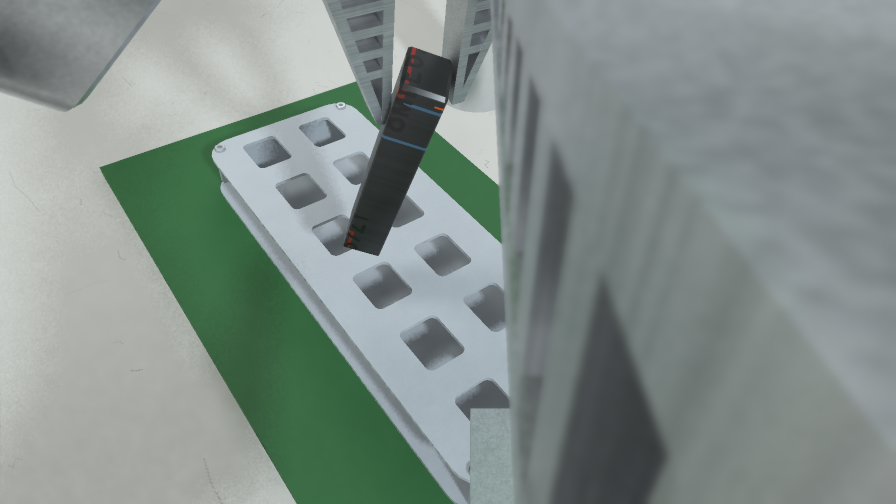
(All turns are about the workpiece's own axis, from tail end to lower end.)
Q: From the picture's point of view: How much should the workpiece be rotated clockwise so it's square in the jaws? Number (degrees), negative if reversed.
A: -33
